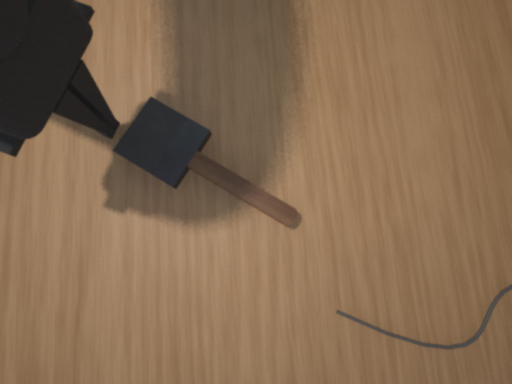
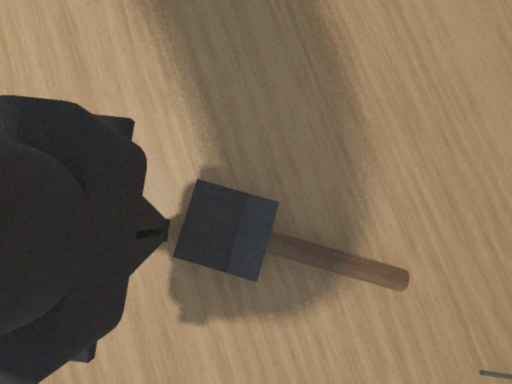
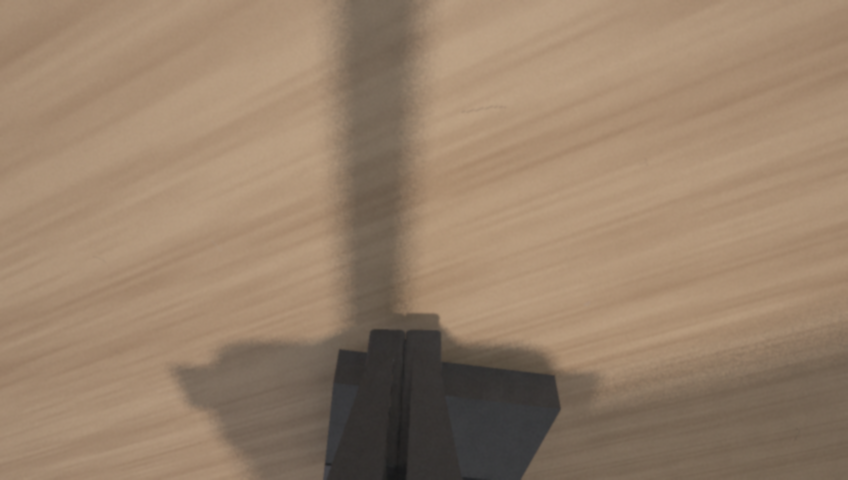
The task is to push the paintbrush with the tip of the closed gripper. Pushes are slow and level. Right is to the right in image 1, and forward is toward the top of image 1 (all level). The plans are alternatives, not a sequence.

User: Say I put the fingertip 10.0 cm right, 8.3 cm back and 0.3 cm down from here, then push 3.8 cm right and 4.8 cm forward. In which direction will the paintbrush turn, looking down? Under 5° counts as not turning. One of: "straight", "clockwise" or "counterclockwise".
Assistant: counterclockwise

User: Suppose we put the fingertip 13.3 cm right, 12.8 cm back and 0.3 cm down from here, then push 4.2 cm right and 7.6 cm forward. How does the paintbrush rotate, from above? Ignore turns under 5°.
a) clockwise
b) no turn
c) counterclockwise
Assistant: c

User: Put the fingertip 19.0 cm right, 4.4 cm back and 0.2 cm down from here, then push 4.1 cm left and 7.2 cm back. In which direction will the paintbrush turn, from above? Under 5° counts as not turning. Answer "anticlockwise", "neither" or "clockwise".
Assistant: clockwise

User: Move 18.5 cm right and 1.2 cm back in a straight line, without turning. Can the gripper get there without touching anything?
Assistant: No.

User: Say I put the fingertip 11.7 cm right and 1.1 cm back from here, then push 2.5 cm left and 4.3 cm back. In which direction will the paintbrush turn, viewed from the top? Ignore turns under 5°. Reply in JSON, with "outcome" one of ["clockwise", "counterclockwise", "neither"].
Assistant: {"outcome": "clockwise"}

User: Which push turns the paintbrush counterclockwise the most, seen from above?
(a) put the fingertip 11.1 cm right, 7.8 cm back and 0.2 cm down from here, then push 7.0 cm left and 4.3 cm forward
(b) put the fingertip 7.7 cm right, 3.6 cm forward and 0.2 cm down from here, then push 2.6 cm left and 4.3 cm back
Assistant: (b)

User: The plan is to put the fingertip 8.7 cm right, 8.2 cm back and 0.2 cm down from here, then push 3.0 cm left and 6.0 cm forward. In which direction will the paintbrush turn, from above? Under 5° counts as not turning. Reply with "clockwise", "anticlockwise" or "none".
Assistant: clockwise

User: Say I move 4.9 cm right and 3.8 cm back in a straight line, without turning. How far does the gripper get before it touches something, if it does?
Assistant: About 0.9 cm

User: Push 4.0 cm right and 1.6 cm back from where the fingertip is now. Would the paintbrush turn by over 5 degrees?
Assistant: No.

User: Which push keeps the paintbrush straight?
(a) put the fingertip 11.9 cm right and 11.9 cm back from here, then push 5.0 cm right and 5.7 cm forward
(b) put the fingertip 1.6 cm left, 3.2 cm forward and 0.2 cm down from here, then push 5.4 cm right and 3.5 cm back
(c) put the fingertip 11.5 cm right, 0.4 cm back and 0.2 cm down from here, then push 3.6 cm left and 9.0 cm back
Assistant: (b)

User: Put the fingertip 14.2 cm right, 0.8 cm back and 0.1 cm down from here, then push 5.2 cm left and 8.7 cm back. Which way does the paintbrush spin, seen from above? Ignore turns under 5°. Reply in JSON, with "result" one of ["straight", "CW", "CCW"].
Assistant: {"result": "CW"}
